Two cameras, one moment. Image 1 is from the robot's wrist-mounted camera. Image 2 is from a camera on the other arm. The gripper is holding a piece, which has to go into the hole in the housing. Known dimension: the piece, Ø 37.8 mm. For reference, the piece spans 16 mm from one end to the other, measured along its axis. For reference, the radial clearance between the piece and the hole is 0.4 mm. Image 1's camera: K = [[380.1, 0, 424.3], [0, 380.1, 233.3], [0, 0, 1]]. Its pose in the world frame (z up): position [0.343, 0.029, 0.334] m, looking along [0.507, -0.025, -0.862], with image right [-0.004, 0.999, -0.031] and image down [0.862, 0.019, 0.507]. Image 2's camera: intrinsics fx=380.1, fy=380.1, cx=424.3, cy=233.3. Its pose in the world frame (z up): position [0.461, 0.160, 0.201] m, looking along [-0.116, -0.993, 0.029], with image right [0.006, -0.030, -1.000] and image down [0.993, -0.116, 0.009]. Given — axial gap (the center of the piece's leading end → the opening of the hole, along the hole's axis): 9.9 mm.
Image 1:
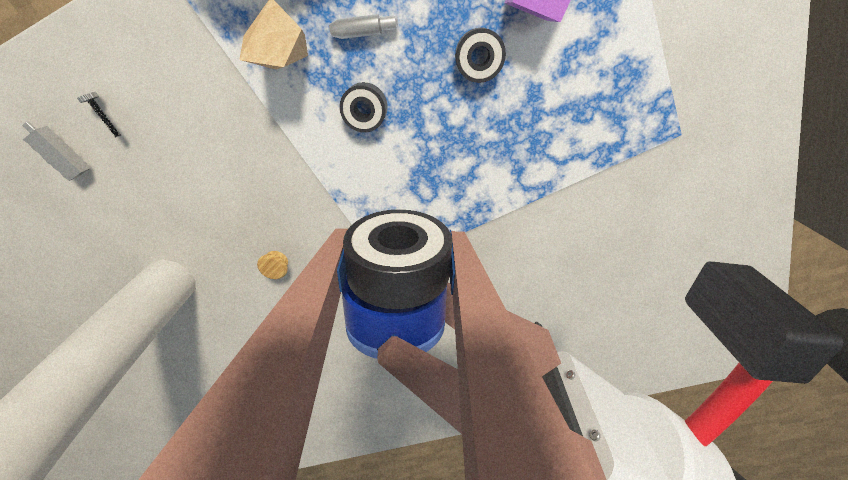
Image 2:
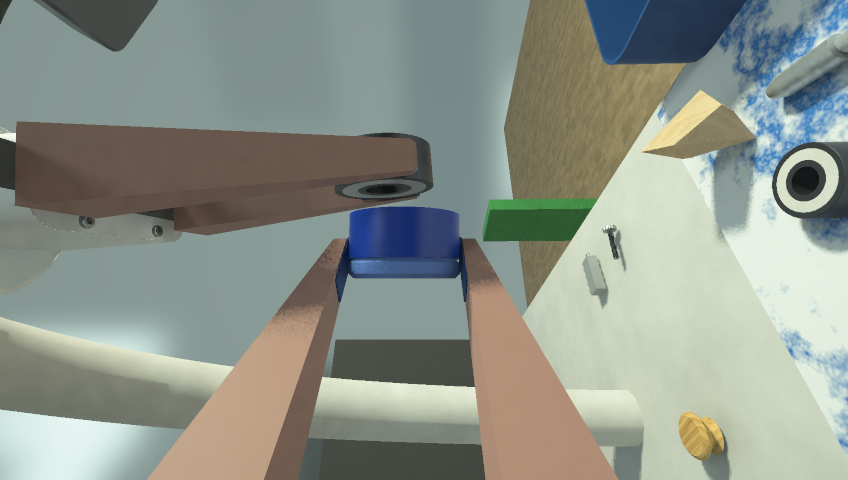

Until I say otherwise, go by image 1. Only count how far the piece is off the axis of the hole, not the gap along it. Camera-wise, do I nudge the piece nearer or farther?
farther
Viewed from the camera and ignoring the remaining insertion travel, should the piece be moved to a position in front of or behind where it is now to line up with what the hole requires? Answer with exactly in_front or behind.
behind
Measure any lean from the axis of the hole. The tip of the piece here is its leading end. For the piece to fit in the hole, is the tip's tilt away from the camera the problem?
Yes
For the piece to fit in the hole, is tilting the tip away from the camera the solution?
No
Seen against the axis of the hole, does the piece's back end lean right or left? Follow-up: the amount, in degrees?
0°
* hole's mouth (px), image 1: (394, 280)
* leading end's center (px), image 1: (398, 271)
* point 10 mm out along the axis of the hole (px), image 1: (393, 259)
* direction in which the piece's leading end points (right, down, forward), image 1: [-0.03, 0.82, 0.57]
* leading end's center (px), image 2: (384, 189)
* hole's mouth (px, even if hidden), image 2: (405, 216)
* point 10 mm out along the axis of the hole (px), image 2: (405, 190)
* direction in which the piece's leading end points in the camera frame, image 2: [0.08, 0.99, -0.09]
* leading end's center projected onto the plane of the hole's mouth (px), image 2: (384, 215)
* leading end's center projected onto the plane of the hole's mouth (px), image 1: (399, 292)
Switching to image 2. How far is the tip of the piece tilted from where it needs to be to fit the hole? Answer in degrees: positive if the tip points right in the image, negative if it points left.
+5°
